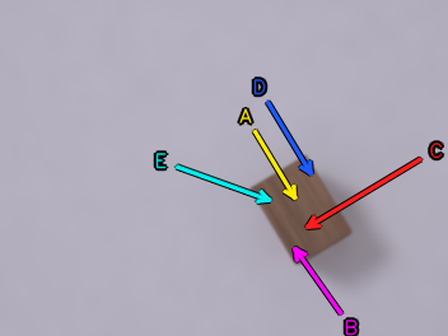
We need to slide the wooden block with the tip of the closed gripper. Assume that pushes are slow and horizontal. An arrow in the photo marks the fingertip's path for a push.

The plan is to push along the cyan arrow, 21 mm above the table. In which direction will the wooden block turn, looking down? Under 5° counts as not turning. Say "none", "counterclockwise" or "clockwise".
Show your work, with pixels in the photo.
The push goes from [177, 166] to [269, 199].
In the photo, it goes mostly right.
The center of mass is at [303, 213].
The push's line passes through the center of mass.
Pushing right, through the center of mass, slides it with almost no turn.
Answer: none
